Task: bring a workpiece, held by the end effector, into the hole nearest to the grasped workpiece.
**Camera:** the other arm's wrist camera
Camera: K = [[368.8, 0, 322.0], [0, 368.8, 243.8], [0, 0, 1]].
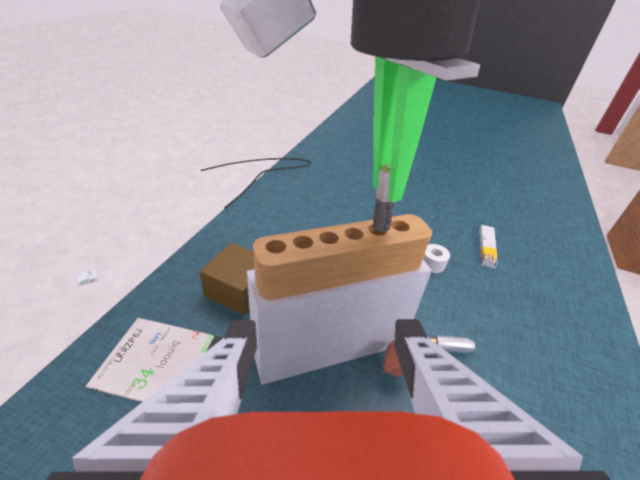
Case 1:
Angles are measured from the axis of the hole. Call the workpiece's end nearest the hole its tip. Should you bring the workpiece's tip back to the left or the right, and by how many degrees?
The left, 4°
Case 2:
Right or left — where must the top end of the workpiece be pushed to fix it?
It must be pushed to the right.
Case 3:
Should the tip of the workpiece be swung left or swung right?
It should be swung left.
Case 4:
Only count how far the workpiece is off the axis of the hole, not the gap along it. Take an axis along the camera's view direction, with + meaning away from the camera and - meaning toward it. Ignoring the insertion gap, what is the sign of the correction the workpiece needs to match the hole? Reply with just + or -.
+
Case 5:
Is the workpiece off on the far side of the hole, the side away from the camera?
No
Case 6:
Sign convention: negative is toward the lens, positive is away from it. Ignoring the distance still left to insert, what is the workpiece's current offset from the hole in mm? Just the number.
-3
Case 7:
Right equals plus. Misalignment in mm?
2 mm
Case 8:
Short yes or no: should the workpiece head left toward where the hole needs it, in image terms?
Yes
